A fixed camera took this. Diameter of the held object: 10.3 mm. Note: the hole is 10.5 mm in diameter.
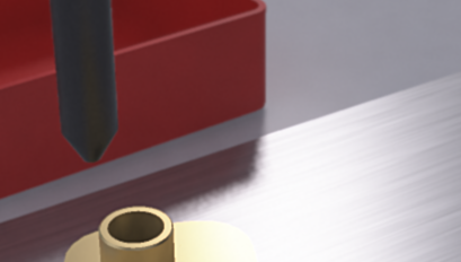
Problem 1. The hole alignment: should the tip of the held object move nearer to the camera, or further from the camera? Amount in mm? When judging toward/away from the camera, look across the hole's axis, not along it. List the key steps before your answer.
Tip at (91, 158), hole at (136, 226)
Gap along the axis ≈ 12.5 mm
Pushed straight in, it lands at (96, 215)
Its miss has a component of 13.8 px further from the camera
Scale that way ≈ 3.05 px/mm
Offset = 13.8 / 3.05 = 4.5 mm
Answer: 4.5 mm nearer
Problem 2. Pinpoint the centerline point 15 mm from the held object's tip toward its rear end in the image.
(86, 84)
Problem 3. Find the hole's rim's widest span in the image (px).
57
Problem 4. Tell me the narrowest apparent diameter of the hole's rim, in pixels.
32
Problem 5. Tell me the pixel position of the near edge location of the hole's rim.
(137, 243)
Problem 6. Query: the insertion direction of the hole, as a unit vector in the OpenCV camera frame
[0.02, 0.88, 0.48]
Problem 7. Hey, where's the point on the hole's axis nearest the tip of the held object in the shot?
(132, 168)
